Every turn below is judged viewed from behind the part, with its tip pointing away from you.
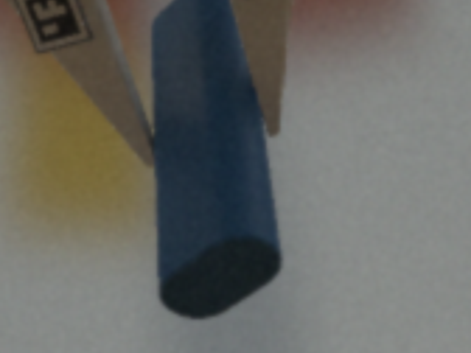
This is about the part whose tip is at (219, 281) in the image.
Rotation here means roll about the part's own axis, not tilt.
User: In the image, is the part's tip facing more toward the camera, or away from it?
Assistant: toward
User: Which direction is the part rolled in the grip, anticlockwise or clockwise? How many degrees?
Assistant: 26° clockwise
